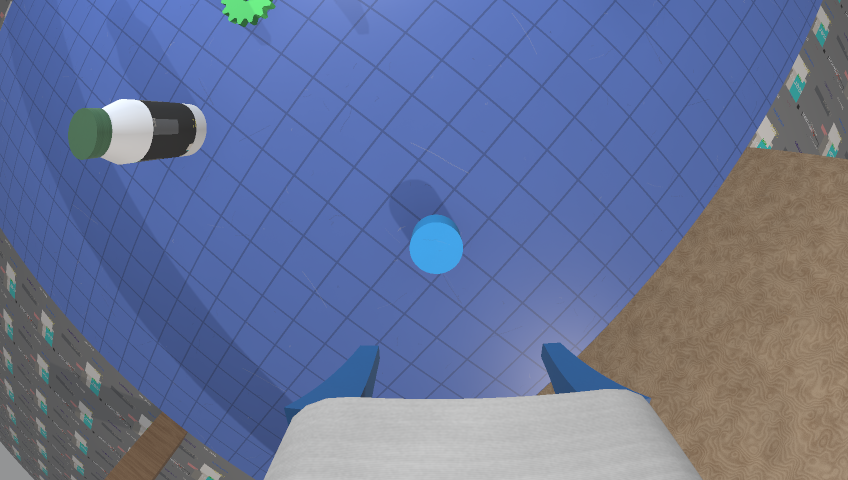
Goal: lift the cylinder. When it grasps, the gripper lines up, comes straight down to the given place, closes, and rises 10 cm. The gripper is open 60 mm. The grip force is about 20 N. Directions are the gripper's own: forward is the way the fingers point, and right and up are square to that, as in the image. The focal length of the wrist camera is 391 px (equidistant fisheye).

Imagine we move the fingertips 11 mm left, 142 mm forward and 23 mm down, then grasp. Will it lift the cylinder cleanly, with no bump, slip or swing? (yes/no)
no
